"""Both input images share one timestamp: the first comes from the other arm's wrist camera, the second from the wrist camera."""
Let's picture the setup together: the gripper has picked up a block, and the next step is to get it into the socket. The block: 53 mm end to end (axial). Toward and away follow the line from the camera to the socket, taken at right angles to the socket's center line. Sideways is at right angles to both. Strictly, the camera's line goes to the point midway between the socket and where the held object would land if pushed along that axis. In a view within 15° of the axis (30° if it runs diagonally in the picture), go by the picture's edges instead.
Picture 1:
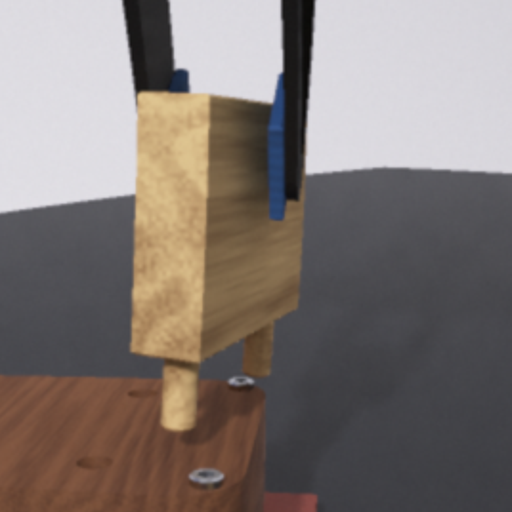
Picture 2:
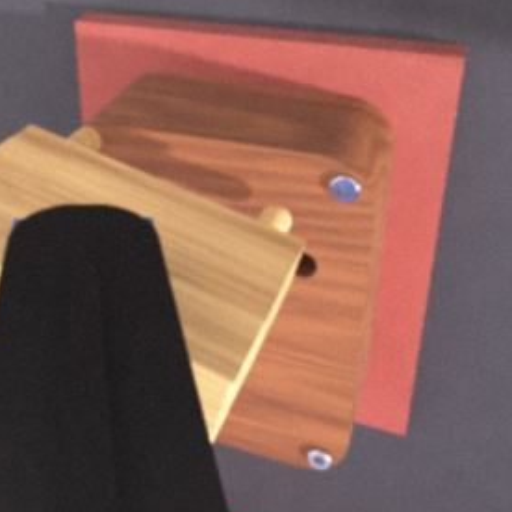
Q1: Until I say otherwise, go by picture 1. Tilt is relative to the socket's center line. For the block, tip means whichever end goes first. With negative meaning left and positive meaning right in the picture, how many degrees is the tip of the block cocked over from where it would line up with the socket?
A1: -4°

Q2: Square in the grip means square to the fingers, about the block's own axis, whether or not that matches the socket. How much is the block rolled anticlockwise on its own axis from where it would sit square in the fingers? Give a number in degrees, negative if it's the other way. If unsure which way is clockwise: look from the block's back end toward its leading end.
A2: -12

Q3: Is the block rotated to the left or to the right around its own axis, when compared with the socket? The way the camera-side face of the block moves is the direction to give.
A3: left
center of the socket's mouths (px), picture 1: (121, 424)
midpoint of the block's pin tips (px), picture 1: (221, 398)
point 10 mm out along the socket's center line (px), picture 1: (119, 371)
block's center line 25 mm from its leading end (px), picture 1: (229, 260)
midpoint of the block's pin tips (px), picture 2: (179, 176)
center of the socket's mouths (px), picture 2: (204, 244)
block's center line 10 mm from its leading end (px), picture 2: (160, 197)
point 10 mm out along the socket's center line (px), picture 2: (187, 271)
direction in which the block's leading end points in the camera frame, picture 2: [0.45, -0.36, 0.82]
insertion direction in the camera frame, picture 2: [0.43, -0.43, 0.80]
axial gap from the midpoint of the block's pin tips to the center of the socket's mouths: 4 mm
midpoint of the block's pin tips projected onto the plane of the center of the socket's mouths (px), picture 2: (187, 166)
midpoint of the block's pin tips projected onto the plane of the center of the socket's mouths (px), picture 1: (221, 421)

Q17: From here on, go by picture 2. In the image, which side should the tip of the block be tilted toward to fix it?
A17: Left

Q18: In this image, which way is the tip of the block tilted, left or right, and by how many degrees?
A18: Right, 3 degrees
